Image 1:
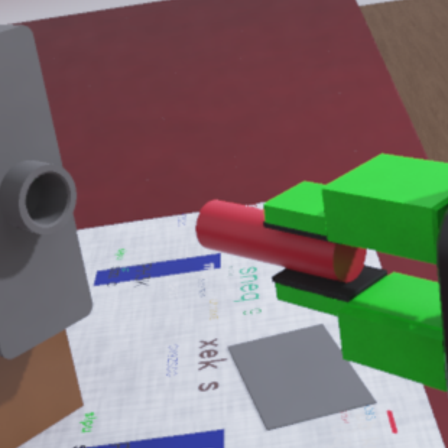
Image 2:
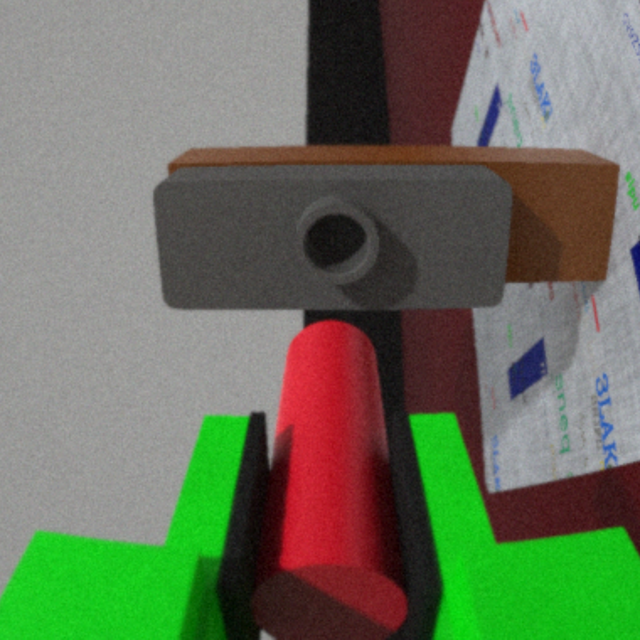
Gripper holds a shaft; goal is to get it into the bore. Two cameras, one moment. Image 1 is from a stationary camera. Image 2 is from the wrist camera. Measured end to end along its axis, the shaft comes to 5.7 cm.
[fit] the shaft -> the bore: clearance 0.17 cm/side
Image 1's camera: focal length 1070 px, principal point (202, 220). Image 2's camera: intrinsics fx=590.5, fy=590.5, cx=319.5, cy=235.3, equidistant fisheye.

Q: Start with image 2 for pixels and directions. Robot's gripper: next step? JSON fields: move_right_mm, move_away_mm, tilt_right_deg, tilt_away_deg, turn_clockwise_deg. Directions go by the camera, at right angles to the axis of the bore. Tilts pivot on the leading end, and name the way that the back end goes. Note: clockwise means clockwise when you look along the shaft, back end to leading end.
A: {"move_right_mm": 2.0, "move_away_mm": 4.9, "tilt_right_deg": 0, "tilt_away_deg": 0, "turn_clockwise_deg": 0}
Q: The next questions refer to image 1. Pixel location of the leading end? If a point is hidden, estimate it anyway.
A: (213, 224)
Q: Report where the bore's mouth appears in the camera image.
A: (48, 199)
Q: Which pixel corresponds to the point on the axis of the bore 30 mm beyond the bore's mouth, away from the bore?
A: (98, 211)
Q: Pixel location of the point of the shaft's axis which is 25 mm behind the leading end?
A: (269, 237)
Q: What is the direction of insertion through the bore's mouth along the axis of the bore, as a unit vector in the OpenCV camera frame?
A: [-0.70, -0.16, 0.69]
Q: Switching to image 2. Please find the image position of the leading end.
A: (331, 360)
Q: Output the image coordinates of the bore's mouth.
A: (336, 245)
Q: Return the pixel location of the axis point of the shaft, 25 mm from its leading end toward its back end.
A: (330, 441)
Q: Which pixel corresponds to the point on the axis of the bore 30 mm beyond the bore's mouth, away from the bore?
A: (338, 279)
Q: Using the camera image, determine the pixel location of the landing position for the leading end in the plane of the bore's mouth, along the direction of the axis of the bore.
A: (330, 230)
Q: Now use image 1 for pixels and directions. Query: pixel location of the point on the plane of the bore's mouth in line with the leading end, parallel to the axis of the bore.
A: (57, 189)
